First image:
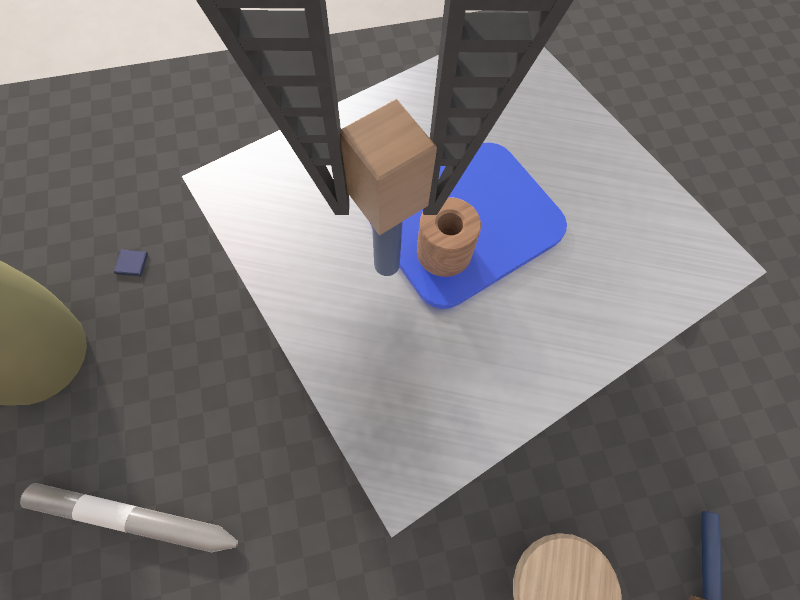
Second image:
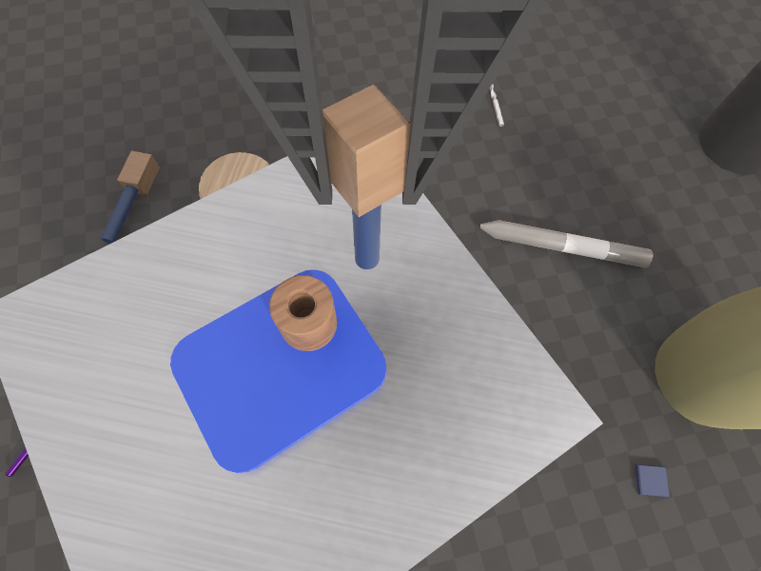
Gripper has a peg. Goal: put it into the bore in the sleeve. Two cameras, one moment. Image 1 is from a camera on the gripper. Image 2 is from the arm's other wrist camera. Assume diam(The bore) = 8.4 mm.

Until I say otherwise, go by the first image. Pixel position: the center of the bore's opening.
(450, 222)

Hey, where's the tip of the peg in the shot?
(387, 264)

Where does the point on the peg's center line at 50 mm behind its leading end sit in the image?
(387, 175)

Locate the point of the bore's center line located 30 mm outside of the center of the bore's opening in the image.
(463, 165)

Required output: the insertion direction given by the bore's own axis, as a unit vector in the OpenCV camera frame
[-0.02, 0.38, 0.93]

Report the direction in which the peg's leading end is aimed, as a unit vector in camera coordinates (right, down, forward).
[-0.03, 0.33, 0.94]

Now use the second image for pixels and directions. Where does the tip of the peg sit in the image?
(367, 259)

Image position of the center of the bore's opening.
(301, 303)

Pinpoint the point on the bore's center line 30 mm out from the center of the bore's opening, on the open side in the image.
(286, 264)

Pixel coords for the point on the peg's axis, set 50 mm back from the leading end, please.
(365, 158)

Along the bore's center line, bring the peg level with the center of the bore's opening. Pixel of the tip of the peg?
(367, 259)

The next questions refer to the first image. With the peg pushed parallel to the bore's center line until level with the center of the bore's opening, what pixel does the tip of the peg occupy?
(387, 265)

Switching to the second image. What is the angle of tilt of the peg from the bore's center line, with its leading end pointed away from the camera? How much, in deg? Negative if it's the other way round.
-2.8

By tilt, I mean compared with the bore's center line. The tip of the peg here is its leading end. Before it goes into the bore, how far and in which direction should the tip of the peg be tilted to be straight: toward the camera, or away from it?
2.8° away from the camera

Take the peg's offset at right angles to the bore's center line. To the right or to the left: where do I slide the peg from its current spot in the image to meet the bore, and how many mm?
To the left, 23.1 mm

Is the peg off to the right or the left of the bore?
It's off to the right.

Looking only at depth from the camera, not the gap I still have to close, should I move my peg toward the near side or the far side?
Toward the near side.

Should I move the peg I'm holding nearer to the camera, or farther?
I should move it nearer.
